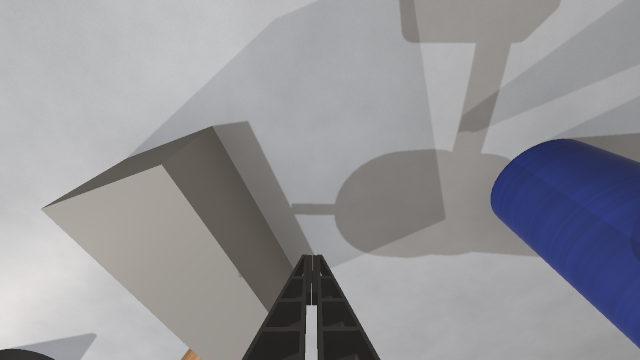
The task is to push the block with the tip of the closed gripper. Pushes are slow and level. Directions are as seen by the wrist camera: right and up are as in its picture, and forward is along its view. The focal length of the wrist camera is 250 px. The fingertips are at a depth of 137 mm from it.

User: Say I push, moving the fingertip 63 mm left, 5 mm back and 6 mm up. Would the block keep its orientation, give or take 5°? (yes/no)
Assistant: no

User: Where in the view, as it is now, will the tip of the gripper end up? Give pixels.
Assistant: [192, 252]

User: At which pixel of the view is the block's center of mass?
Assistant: [212, 256]

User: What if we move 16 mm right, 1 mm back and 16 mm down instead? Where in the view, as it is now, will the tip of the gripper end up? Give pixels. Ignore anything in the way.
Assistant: [340, 289]

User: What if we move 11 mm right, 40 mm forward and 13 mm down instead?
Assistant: [329, 261]

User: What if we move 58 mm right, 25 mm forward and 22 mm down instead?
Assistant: [403, 283]

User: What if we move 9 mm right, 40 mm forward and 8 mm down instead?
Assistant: [326, 253]

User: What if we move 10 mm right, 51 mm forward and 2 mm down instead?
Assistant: [327, 241]

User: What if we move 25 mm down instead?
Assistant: [312, 306]

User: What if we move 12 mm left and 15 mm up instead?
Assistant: [290, 234]
